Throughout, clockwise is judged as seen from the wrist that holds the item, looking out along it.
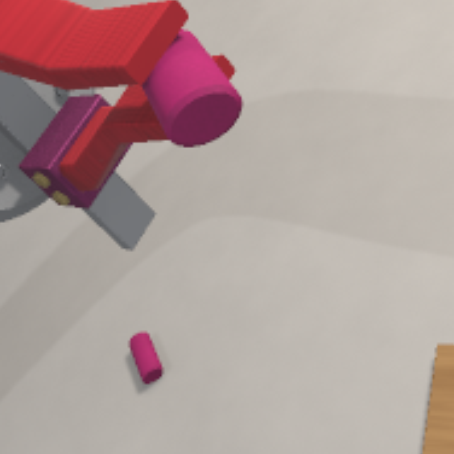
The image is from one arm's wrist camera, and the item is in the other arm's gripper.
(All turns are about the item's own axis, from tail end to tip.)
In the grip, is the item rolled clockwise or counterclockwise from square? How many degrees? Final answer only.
Counterclockwise, 11 degrees
